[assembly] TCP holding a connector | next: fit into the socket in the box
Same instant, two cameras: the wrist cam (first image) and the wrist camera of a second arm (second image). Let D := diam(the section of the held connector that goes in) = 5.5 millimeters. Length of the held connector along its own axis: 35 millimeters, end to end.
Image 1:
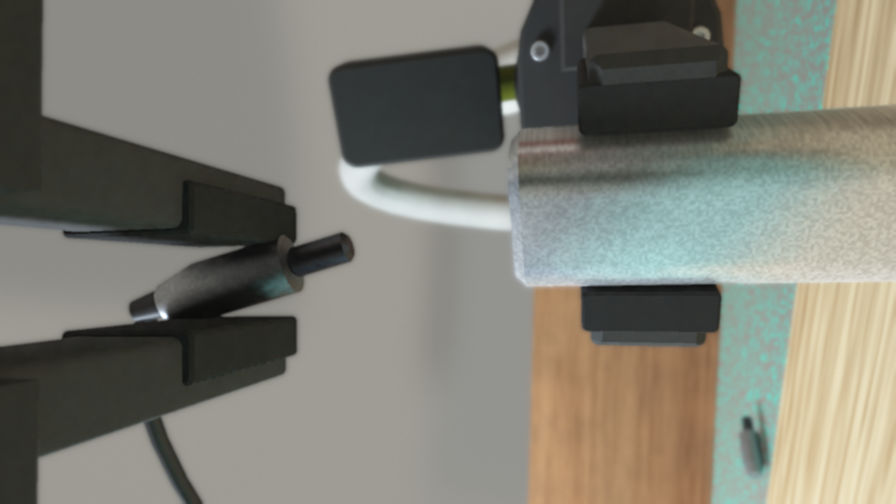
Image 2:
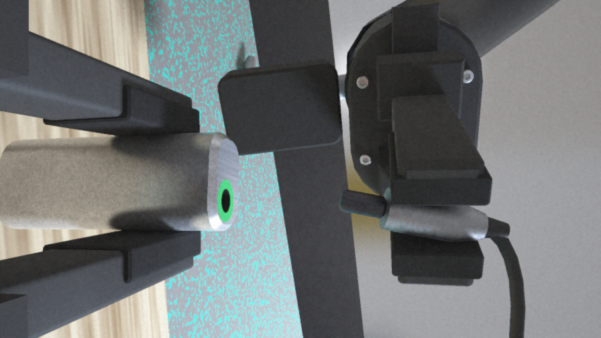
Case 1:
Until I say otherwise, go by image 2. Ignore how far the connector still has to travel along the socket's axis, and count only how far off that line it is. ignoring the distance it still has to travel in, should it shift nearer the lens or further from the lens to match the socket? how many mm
nearer the lens, 3.8 mm
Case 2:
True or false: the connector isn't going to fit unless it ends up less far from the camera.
True
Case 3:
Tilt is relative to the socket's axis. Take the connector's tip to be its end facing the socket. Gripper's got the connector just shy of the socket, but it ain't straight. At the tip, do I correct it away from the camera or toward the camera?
Away
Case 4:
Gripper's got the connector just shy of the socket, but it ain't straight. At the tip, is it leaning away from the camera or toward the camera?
Toward
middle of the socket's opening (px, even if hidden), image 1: (516, 231)
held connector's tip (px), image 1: (350, 245)
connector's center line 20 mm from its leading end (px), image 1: (243, 278)
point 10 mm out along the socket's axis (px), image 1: (458, 233)
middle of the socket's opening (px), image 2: (225, 200)
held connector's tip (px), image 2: (340, 199)
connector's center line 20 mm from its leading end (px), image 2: (421, 214)
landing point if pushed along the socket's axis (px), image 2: (231, 200)
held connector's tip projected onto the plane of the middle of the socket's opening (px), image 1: (515, 240)
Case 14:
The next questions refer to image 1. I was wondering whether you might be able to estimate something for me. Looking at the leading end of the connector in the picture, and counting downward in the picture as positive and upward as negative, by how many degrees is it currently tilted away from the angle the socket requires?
-14.9°
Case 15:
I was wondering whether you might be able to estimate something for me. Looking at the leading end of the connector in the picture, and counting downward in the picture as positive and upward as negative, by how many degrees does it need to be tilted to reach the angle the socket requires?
+14.9°
